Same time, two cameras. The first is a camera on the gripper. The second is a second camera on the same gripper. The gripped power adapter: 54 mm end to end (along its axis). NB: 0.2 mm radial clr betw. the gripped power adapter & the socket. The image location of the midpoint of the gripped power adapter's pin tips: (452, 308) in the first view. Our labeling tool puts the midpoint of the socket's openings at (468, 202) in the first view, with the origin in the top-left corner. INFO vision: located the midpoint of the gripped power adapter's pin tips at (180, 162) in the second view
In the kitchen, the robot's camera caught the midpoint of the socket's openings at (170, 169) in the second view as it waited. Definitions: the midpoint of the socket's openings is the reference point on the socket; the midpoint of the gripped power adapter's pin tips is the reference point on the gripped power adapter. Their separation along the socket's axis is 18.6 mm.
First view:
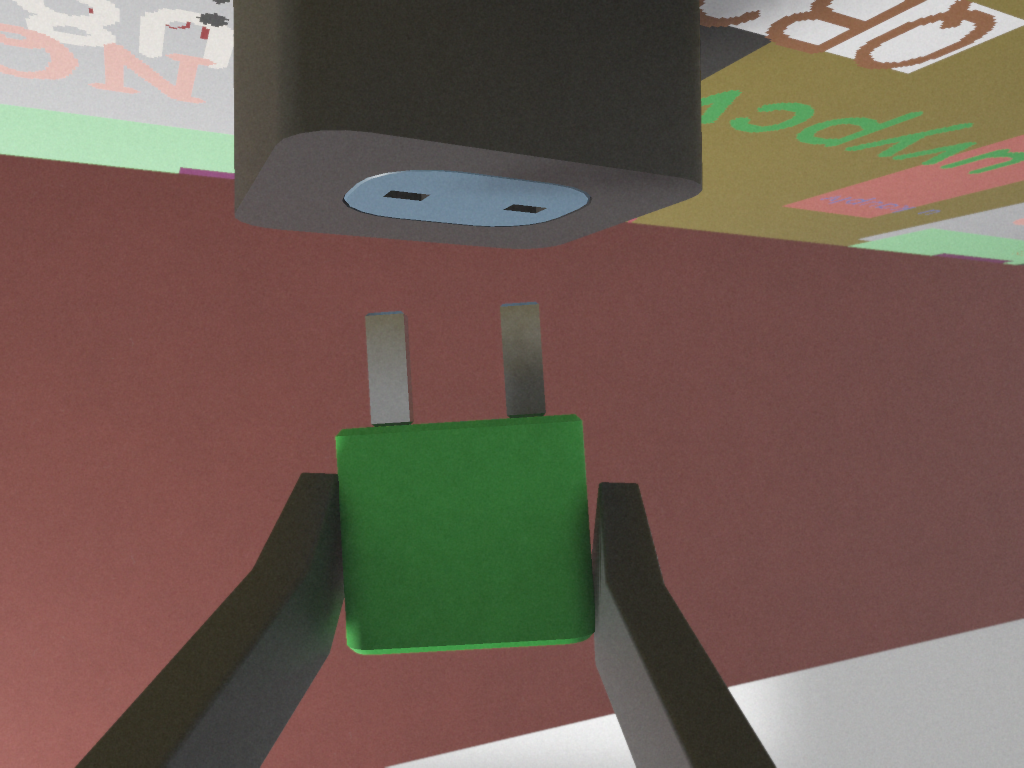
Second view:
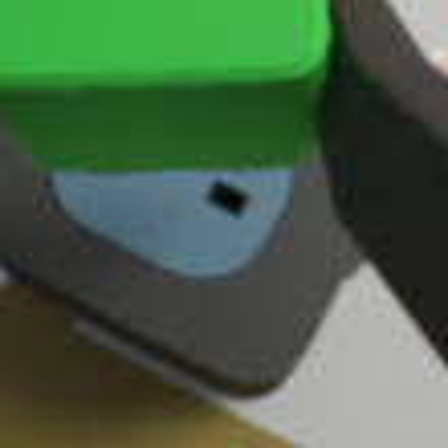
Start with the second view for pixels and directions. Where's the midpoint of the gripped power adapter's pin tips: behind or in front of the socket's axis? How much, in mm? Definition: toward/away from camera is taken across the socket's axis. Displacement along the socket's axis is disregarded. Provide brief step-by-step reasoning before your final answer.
The second view: tip at (180, 162), socket at (170, 169)
The first view: tip at (452, 308), socket at (468, 202)
Let g be the gap along the axis, d the offset away from the second view's camera, and s the offset to the right in the second view
s ≈ 1.7 mm
In the second view it looks 0.9 mm out along the axis: 0.29 g + 0.96 d - 0.02 s = 0.9
In the first view it looks 17.0 mm out along the axis: 0.97 g + 0.24 d + 0.05 s = 17.0
Solving: g = 18.6 mm, d = -4.6 mm
Answer: 4.6 mm in front
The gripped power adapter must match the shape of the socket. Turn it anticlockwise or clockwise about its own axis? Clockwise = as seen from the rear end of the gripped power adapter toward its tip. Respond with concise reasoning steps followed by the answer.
Across its tip, its midline runs from (88, 164) to (273, 159)
Matched to the socket, that would run from (101, 122) to (263, 202)
So it's rolled about 29° anticlockwise
Answer: clockwise
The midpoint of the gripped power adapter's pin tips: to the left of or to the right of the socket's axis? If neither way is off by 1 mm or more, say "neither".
right
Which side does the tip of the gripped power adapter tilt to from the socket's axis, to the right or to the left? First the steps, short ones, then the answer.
Tip at (180, 162)
50 mm back along its center line: (139, 32)
If it were straight, that would be at (164, 23)
The difference has a component of 25.4 px to the left
At about 9.29 px/mm, that's 25.4 / 9.29 = 2.7 mm
Its rear end leans asin(2.7 / 50) = 3° that way, so its tip points to the right
Answer: right
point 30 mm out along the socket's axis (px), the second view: (161, 109)
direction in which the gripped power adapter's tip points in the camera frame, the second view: [0.09, 0.45, 0.89]
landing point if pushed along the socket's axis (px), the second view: (184, 194)
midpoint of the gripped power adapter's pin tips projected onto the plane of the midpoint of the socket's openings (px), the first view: (451, 196)
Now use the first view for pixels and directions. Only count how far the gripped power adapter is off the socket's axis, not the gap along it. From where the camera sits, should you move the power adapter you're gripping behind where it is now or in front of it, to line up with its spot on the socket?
Behind
